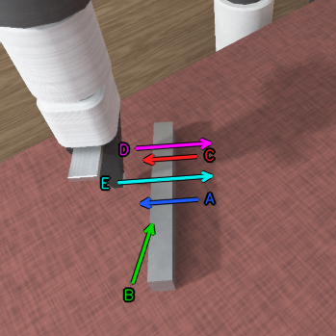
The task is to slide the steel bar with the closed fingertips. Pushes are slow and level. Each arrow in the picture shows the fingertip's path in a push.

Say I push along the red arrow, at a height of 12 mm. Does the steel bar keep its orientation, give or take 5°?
No.

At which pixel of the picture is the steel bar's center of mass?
(163, 197)

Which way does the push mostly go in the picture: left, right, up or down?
left

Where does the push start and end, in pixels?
From (196, 156) to (144, 160)
